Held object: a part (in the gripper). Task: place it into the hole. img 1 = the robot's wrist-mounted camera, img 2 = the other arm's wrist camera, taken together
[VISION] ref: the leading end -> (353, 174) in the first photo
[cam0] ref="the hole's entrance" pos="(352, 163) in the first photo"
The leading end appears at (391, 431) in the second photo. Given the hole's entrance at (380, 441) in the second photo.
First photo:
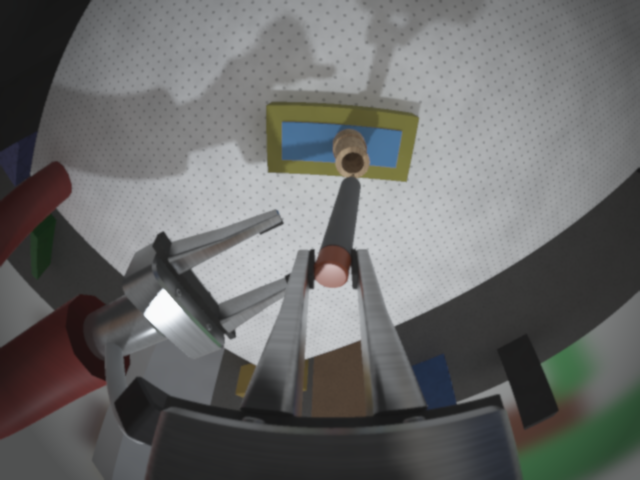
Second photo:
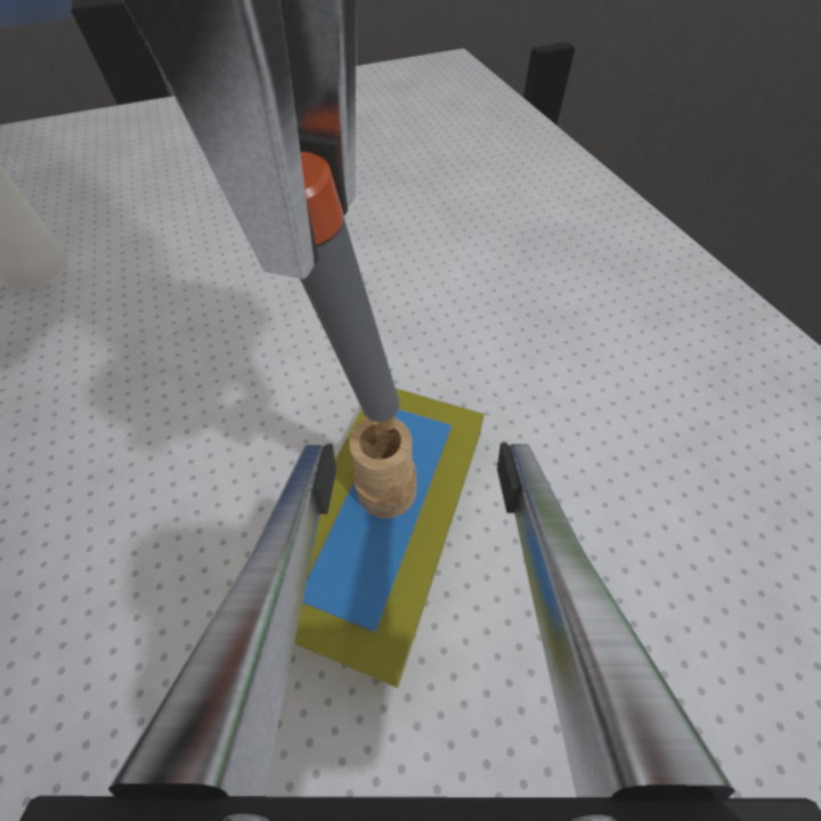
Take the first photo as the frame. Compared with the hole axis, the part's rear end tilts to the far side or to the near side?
near side
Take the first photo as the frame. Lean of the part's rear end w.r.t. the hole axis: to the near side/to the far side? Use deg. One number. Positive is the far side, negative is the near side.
-6
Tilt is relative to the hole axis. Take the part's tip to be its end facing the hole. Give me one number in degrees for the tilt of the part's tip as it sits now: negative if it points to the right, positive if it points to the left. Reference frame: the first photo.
-7°
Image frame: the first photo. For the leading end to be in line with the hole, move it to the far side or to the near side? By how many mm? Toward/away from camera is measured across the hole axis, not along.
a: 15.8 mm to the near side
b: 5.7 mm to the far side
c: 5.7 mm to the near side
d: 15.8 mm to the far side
c
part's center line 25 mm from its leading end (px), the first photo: (350, 186)
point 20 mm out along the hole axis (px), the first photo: (354, 172)
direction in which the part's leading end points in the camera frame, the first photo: [0.15, -0.51, 0.85]
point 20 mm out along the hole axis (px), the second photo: (377, 417)
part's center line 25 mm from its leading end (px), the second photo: (381, 405)
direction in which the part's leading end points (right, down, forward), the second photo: [0.12, 0.44, 0.89]
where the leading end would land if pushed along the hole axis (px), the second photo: (392, 444)
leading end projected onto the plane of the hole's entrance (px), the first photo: (352, 169)
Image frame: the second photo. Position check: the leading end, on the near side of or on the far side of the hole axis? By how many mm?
near side, 2.4 mm
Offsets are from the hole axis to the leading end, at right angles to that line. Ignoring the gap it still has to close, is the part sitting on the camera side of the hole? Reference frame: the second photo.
Yes
